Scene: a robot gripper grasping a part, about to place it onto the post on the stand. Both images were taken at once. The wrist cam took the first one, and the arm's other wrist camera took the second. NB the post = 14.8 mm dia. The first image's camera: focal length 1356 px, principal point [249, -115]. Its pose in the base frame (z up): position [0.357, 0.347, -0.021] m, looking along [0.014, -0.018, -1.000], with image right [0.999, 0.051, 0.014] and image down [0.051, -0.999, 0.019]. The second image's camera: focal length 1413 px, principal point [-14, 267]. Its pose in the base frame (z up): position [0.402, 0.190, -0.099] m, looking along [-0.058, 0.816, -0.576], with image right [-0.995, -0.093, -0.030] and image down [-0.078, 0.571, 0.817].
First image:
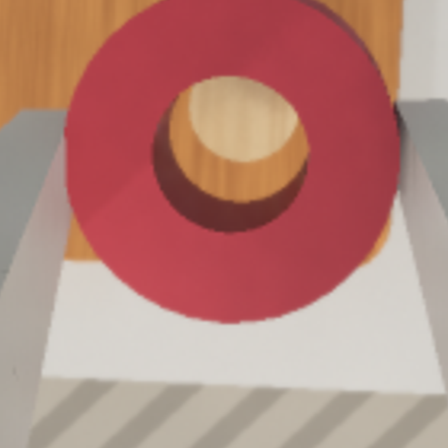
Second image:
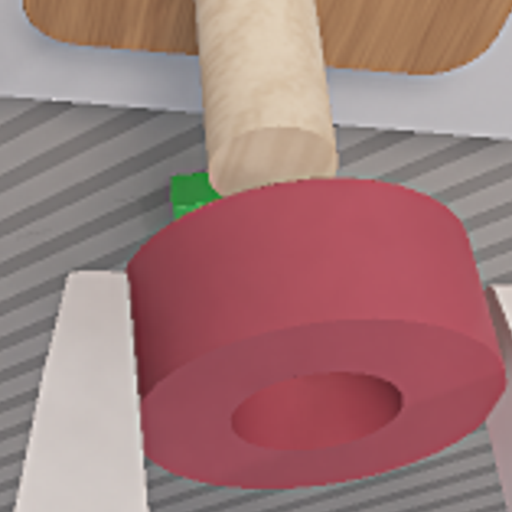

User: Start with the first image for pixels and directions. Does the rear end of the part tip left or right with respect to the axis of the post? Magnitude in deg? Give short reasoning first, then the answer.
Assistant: Leading end at [240, 130]
10 mm back along its center line: [234, 144]
If it were straight, that would be at [240, 147]
The difference has a component of 6.6 px left
At about 8.62 px/mm, that's 6.6 / 8.62 = 0.8 mm
Its rear end leans asin(0.8 / 10) = 5° that way, so its leading end points right
So: left, 5 degrees
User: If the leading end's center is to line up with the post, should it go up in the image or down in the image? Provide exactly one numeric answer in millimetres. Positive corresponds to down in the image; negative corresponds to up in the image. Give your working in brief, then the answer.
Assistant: Leading end at [240, 130], post at [244, 107]
Gap along the axis ≈ 15.6 mm
Pushed straight on, it lands at [239, 107]
Its miss has a component of 0.3 px down in the image
Scale that way ≈ 7.34 px/mm
Offset = 0.3 / 7.34 = 0.0 mm
So: 0.0
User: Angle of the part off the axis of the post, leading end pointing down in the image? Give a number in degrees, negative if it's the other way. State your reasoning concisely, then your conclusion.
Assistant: Leading end at [240, 130]
10 mm back along its center line: [234, 144]
If it were straight, that would be at [240, 147]
The difference has a component of 3.1 px up in the image
At about 8.53 px/mm, that's 3.1 / 8.53 = 0.4 mm
Its rear end leans asin(0.4 / 10) = 2° that way, so its leading end points down in the image
So: 2
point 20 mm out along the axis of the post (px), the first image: [245, 137]
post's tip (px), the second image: [272, 168]
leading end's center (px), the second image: [290, 279]
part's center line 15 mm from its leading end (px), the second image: [314, 401]
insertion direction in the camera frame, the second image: [0.03, -0.82, 0.58]
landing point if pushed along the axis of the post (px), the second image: [278, 168]
